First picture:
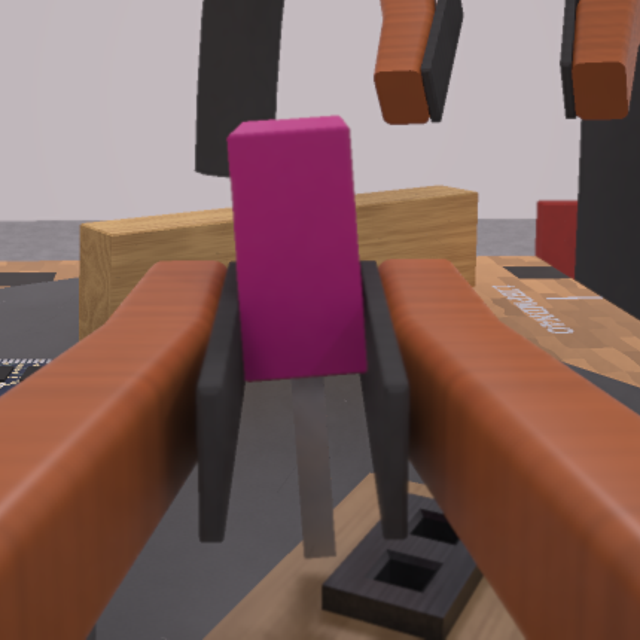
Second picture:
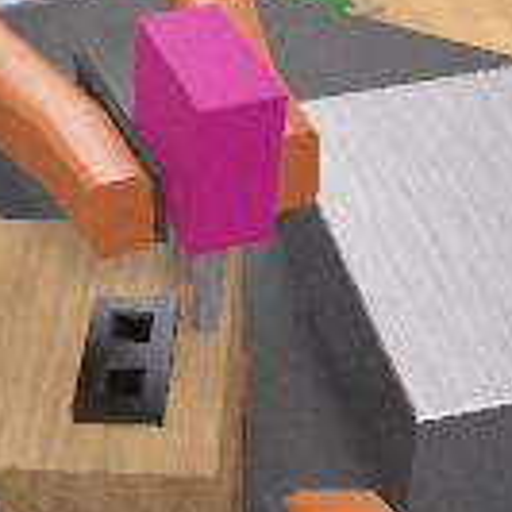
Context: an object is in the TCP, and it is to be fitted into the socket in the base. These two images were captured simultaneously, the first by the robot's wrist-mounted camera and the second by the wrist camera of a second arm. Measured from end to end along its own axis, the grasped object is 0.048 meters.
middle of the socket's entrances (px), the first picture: [421, 547]
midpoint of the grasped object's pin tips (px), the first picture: [319, 526]
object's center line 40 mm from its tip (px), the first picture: [294, 192]
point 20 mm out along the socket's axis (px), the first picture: [426, 387]
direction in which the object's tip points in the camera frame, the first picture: [0.07, 1.00, 0.03]
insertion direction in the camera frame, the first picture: [-0.03, 1.00, 0.07]
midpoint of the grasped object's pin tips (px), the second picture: [191, 301]
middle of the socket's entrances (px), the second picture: [126, 351]
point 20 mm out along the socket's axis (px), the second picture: [116, 260]
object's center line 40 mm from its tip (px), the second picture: [206, 101]
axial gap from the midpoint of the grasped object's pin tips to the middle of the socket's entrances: 3.9 mm
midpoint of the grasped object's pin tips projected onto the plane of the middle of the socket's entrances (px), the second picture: [192, 318]
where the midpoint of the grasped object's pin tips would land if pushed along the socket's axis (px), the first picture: [318, 558]

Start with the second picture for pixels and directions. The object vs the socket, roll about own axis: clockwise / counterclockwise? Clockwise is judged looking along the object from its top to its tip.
counterclockwise

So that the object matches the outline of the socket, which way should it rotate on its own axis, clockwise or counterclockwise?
clockwise

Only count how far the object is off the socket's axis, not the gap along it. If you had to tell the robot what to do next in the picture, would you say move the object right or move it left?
I'd say move it left.

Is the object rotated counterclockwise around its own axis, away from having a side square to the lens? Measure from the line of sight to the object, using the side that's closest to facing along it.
yes

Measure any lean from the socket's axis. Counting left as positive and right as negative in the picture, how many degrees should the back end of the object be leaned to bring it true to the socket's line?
6°

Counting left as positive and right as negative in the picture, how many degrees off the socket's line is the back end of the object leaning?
-6°

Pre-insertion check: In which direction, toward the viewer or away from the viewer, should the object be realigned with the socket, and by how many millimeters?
Toward the viewer, 6.4 mm

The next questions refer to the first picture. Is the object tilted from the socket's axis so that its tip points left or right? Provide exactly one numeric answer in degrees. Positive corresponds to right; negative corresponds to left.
6

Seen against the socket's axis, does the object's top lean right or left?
left

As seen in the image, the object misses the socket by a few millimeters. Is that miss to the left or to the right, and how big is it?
To the left, 12.4 mm

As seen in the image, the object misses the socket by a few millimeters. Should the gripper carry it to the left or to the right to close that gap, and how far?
To the right, 12.4 mm
